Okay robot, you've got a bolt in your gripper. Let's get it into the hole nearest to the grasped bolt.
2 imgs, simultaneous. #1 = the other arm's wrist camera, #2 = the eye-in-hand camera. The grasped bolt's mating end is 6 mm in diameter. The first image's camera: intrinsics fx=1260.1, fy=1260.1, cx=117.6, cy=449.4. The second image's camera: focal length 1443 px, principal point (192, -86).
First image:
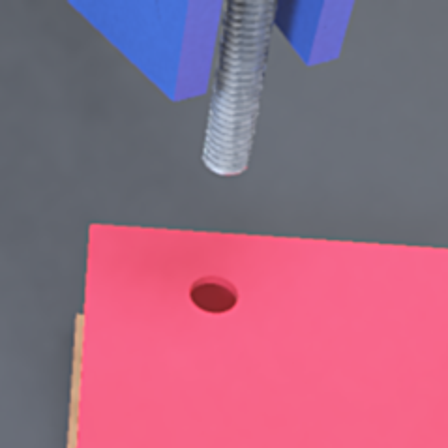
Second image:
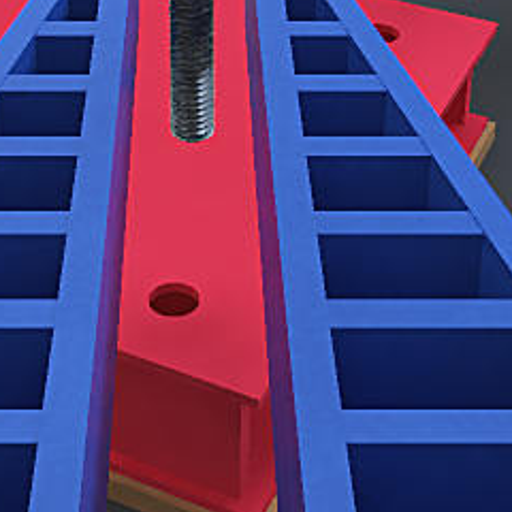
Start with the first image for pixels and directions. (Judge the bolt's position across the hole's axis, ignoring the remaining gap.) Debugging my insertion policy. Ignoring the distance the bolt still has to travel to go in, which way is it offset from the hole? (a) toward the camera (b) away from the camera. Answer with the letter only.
a
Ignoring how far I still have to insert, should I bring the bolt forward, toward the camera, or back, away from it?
I should bring it back.
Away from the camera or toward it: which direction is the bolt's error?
Toward the camera.
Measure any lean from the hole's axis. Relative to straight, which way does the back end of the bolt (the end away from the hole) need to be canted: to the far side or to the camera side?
Camera side
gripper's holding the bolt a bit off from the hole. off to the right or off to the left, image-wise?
to the left
